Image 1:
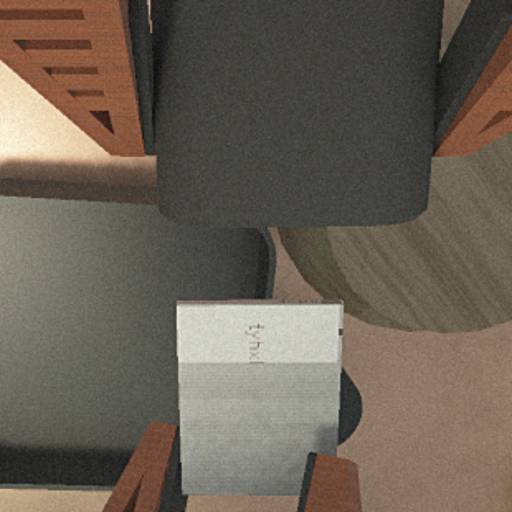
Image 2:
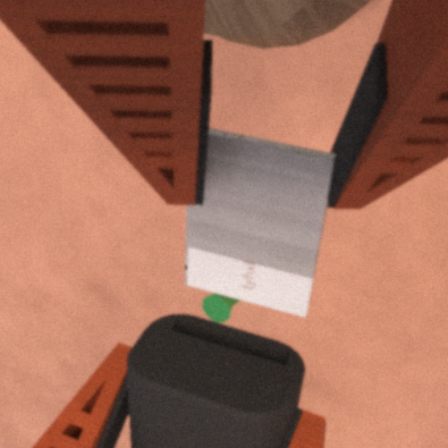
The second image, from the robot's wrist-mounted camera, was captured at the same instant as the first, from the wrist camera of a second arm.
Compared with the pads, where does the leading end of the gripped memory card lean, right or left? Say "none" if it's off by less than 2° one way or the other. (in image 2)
none

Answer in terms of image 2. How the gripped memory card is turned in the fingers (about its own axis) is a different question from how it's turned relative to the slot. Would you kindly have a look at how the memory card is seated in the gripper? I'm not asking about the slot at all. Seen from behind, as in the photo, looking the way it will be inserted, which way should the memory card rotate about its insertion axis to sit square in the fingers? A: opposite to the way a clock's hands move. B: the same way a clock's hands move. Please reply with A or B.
A

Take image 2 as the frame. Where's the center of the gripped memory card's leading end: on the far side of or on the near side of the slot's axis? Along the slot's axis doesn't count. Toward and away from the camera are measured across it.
Near side

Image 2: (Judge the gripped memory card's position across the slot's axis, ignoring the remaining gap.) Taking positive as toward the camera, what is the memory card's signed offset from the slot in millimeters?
+3.7 mm

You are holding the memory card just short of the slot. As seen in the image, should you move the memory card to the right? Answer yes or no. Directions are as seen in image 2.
No

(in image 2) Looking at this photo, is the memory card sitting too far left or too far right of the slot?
It's sitting too far right.

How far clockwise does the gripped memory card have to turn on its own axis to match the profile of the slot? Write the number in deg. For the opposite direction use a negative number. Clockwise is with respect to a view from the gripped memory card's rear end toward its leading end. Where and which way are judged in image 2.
1

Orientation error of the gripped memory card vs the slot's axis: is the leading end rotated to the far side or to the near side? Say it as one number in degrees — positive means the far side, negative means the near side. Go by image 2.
0

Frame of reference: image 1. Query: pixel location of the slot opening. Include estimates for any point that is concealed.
(281,195)

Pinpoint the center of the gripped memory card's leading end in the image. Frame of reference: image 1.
(259,302)

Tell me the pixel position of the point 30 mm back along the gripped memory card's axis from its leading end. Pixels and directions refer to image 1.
(258,481)

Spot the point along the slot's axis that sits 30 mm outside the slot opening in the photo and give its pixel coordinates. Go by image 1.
(278,387)

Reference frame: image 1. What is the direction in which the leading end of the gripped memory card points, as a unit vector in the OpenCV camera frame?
[-0.02, -0.92, -0.39]

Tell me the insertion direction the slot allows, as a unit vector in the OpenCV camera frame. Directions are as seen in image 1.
[-0.02, -0.92, -0.39]

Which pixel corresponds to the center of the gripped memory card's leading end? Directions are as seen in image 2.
(245,298)

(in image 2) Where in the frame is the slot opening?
(230,341)

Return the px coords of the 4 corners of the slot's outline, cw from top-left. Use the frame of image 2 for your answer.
(177,319), (291,354), (286,365), (170,329)

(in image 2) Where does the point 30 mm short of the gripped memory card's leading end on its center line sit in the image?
(260,152)

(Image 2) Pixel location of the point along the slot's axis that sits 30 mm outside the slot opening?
(240,218)

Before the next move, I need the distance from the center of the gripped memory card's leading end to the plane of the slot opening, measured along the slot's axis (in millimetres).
14.9 mm

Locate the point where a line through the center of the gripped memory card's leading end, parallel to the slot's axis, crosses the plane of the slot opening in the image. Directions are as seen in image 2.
(239,354)

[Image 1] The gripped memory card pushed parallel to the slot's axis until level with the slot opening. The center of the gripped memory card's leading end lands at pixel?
(260,200)

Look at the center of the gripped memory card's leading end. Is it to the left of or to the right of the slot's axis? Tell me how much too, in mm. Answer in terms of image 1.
Left, 3.0 mm

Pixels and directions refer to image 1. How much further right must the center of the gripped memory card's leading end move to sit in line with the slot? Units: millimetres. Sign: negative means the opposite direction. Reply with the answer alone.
3.0
